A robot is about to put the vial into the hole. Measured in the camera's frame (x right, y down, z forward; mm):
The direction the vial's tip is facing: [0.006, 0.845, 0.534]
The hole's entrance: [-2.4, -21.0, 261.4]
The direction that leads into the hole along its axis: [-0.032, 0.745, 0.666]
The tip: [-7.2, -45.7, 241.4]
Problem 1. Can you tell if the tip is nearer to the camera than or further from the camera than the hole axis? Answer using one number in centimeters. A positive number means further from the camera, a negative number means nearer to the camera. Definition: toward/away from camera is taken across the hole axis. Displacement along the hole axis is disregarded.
0.17

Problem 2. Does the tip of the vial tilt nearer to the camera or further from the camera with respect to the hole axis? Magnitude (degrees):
10 degrees nearer

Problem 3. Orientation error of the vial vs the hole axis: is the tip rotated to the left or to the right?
Right

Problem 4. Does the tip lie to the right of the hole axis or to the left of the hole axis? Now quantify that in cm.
0.58 cm left
